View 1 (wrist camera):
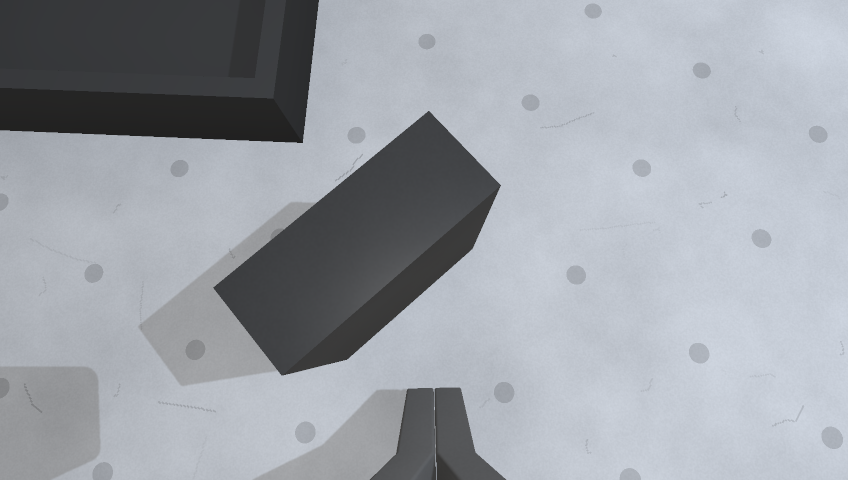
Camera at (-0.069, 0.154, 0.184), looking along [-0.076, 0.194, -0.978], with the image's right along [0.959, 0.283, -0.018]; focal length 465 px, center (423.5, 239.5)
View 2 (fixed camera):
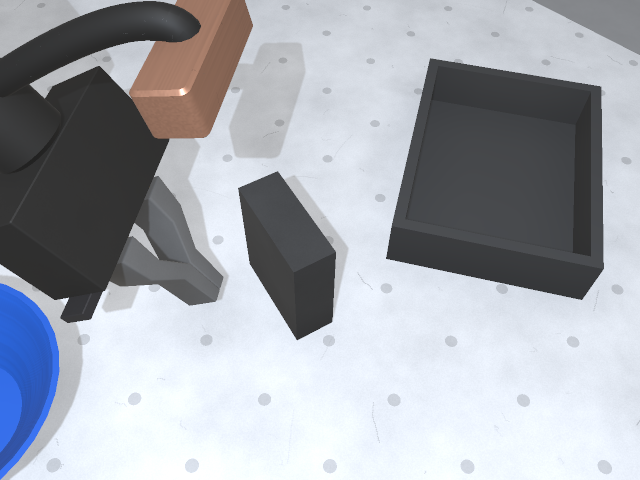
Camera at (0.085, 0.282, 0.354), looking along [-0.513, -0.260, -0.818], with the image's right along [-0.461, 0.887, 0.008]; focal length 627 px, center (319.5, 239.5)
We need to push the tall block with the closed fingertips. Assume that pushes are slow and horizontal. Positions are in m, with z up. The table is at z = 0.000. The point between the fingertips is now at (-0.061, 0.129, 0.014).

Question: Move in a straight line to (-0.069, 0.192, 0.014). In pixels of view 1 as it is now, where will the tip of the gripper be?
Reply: (460, 237)

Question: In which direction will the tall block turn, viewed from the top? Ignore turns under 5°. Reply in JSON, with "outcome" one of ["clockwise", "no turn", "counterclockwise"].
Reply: {"outcome": "counterclockwise"}
